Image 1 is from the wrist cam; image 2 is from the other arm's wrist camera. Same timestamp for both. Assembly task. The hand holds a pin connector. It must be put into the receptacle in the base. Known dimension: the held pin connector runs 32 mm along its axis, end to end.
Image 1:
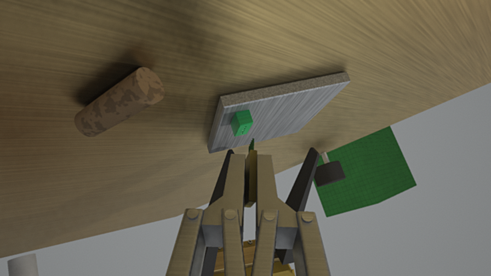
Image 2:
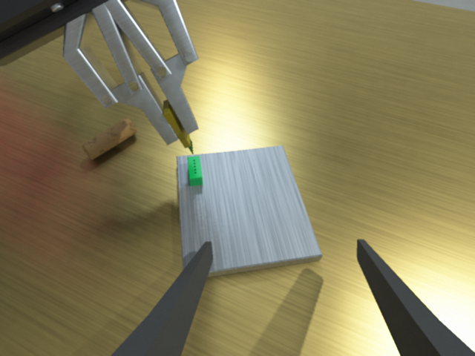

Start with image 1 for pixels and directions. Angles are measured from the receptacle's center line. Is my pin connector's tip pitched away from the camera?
Yes.

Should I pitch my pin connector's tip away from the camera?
No.

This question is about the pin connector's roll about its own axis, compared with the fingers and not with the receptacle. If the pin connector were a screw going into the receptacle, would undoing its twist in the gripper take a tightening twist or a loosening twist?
It would take a loosening twist of 10.3 degrees.

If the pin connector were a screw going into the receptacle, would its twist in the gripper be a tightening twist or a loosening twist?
It would be a tightening twist of 10.3 degrees.

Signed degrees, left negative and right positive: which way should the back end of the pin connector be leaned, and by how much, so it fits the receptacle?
+17.6°

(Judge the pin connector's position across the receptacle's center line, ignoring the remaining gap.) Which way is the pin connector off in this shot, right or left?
It's off to the right.

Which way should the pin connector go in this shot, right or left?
It should go left.

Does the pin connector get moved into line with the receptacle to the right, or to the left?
left

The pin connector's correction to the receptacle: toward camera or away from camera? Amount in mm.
Away from camera, 6.2 mm.

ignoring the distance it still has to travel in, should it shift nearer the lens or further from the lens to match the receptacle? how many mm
further from the lens, 6.2 mm
